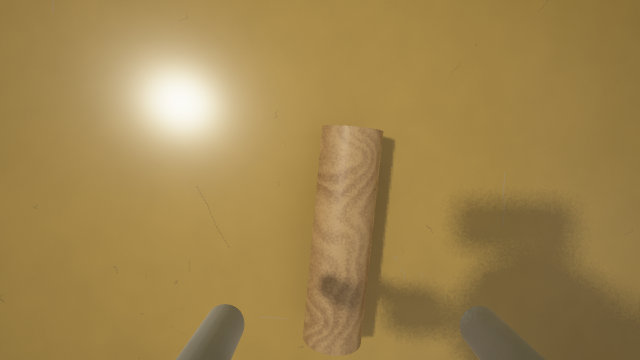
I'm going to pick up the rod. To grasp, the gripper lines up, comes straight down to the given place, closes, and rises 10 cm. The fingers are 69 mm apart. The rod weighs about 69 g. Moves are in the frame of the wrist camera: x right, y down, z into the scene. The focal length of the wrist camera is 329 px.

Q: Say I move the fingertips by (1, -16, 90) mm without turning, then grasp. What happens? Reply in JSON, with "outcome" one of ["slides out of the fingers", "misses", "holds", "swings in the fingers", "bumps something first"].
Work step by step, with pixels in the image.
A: Open fingertips: (280, 231) and (396, 231)
Their height above the table: 12 mm
Way in: clear.
The fingers overlap it by 23 mm from their tips.
Width at the pads: 34 mm
Once gripped, the pads press on it about 5° from head-on.
Weight: about 69 g
Center of mass: (341, 236), 1 mm horizontally from the middle of where it's gripped
The pads can hold that.
Answer: {"outcome": "holds"}

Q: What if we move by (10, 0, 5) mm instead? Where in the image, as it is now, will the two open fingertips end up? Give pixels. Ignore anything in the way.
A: (278, 315) and (481, 317)

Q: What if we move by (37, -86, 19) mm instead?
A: (353, 75) and (534, 76)

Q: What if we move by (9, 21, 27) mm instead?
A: (281, 343) and (451, 345)

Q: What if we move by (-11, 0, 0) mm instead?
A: (209, 322) and (423, 323)

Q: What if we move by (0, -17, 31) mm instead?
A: (261, 249) and (427, 250)

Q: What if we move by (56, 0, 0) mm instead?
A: (416, 322) and (630, 323)

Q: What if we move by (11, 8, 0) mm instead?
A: (280, 347) and (493, 348)
